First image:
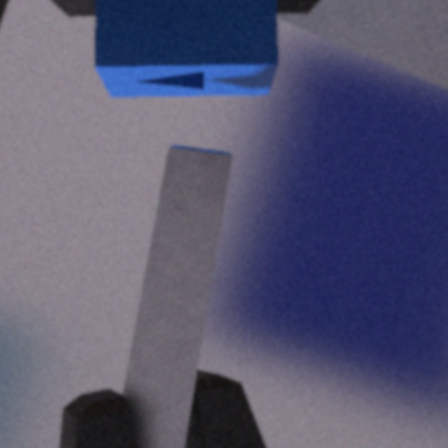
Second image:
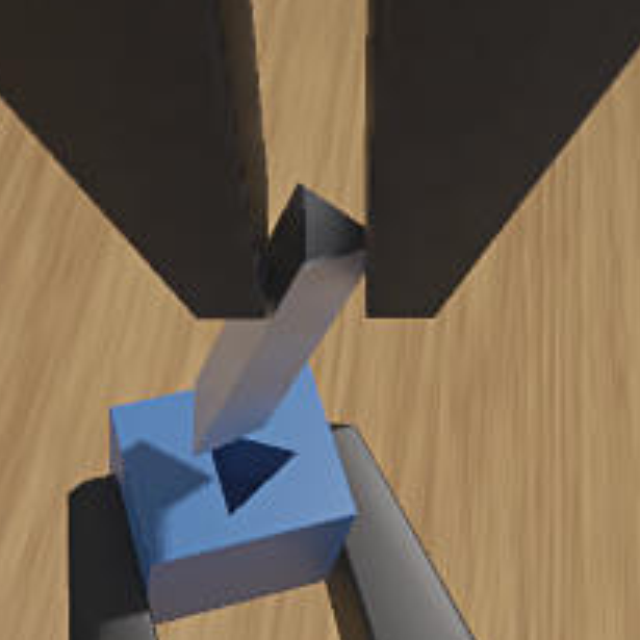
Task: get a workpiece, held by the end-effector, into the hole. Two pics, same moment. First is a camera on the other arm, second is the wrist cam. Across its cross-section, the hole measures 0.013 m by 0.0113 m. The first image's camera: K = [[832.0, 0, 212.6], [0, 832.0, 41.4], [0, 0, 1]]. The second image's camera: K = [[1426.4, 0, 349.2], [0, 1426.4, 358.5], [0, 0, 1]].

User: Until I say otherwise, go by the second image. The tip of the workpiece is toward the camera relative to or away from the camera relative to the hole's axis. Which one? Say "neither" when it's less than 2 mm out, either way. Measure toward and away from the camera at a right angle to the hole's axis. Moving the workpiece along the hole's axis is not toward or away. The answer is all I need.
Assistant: neither
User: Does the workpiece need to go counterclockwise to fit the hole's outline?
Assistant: Yes
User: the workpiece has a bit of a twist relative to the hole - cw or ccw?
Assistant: cw
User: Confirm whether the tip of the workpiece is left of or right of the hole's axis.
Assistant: Left
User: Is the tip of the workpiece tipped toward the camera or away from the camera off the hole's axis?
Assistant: Toward
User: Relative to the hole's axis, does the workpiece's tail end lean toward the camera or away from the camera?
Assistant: Away
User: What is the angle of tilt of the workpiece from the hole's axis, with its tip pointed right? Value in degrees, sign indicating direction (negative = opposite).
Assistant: -10
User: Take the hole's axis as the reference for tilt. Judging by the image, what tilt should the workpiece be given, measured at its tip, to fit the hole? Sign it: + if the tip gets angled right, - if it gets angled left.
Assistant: 10°
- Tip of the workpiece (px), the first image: [205, 151]
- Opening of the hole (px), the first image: [180, 81]
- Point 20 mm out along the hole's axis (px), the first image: [181, 206]
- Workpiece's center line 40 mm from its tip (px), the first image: [159, 416]
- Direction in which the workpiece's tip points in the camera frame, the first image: [0.17, -0.95, 0.27]
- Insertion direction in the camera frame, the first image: [-0.02, -0.96, 0.27]
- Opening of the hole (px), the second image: [244, 465]
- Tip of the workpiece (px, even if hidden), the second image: [216, 423]
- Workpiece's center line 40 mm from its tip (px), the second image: [311, 260]
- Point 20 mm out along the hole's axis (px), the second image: [257, 405]
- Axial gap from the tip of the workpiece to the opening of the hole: 11 mm
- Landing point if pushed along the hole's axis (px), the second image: [211, 455]
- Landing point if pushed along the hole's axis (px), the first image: [204, 83]
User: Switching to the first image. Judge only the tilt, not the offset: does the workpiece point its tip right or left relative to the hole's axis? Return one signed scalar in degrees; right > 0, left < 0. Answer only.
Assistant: 11
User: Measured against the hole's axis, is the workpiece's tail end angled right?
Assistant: No
